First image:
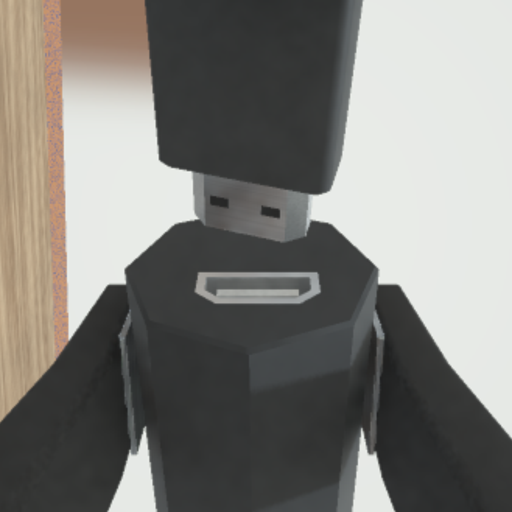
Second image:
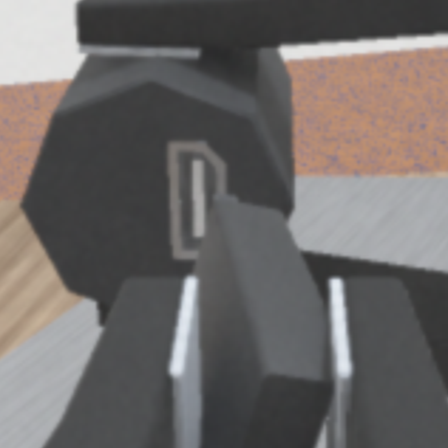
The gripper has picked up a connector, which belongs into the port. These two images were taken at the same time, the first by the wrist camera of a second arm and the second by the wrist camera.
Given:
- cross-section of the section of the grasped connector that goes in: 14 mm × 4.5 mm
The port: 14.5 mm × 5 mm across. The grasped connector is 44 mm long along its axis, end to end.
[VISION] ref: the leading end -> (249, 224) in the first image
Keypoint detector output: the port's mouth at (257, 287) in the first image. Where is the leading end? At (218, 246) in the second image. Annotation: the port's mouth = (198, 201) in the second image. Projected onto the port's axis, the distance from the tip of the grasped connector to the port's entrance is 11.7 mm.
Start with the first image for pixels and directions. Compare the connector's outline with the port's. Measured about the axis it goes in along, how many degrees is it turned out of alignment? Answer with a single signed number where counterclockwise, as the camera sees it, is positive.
-16 degrees
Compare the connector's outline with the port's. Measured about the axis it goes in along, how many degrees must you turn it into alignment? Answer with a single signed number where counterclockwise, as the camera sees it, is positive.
+16 degrees
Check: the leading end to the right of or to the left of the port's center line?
left
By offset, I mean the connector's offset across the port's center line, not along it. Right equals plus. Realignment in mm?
1 mm
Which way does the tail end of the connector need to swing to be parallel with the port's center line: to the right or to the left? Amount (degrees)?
left, 2 deg
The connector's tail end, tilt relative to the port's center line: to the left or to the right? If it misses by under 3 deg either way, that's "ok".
ok
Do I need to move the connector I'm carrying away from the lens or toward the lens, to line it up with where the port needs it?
I need to move it away from the lens.
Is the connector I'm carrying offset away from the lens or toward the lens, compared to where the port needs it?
It's offset toward the lens.
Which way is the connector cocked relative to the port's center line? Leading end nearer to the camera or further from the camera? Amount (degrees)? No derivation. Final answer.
further, 10 deg
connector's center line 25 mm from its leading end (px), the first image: (254, 20)
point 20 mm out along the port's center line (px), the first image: (257, 150)
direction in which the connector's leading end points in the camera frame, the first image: [-0.03, 0.78, 0.63]
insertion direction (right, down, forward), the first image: [0.00, 0.87, 0.48]
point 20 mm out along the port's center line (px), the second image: (185, 271)
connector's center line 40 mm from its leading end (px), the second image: (271, 426)
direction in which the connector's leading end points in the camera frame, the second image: [-0.16, -0.37, 0.91]
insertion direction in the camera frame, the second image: [0.01, -0.41, 0.91]
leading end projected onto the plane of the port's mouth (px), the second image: (223, 208)
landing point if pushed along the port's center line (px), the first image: (250, 302)
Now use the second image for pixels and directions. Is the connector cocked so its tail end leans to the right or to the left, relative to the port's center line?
right
